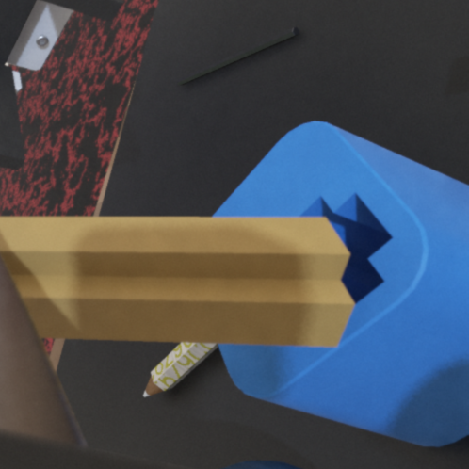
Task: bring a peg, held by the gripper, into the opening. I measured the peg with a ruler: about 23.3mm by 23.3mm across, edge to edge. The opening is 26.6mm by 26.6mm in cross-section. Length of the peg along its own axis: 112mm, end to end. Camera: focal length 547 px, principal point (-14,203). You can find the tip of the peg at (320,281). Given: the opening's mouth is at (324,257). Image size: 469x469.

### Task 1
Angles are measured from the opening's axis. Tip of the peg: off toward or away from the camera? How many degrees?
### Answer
Toward, 19.2°
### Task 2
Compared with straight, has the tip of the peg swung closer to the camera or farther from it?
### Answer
closer
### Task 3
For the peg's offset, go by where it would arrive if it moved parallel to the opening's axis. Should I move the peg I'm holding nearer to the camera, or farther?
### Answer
I should move it farther.
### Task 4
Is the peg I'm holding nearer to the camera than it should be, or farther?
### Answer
It's nearer than it should be.
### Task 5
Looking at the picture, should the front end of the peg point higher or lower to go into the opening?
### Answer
lower
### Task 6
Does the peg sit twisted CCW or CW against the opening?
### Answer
It sits twisted 2.6° CCW.
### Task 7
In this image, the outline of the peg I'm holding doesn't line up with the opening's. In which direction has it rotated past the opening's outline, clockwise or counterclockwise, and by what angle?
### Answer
Counterclockwise, 2.6°.
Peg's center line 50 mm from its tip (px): (63,277)
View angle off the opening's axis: 45.7°
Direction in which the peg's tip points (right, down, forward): [0.99, 0.00, -0.14]
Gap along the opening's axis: 7.9 mm
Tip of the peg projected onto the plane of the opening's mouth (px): (351,292)
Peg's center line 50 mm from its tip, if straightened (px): (97,201)
